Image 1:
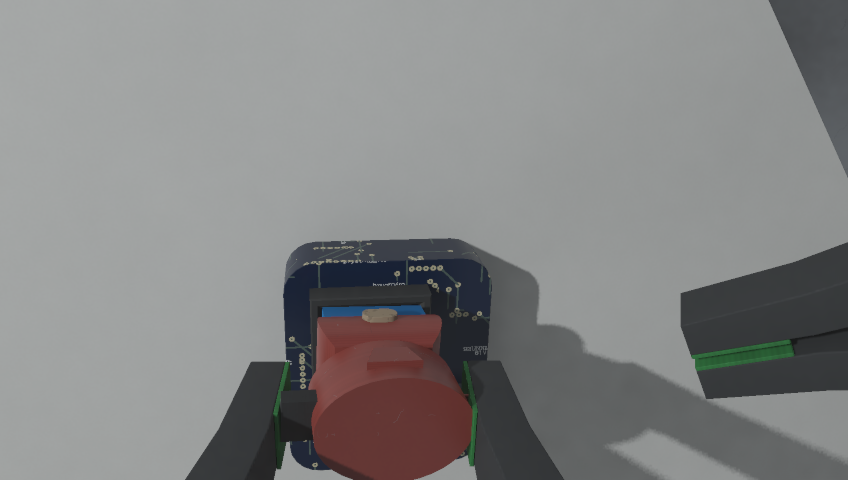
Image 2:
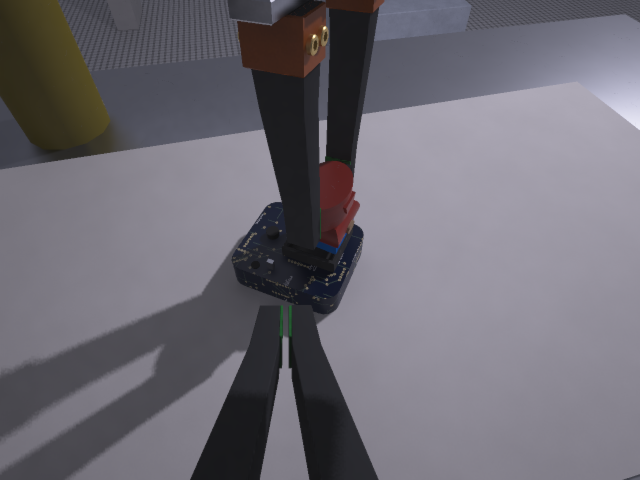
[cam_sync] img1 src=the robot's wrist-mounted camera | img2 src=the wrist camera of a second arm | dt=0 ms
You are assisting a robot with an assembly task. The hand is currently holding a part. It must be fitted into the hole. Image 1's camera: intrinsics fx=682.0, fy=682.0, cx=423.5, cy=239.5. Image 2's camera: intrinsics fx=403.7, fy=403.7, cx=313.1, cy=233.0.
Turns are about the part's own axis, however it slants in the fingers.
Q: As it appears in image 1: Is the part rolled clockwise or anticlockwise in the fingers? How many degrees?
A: Clockwise, 3 deg

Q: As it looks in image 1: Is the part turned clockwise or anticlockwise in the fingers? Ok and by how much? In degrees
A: Clockwise, 3 deg

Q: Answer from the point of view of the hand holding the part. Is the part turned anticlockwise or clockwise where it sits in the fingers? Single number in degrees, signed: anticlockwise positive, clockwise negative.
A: -3
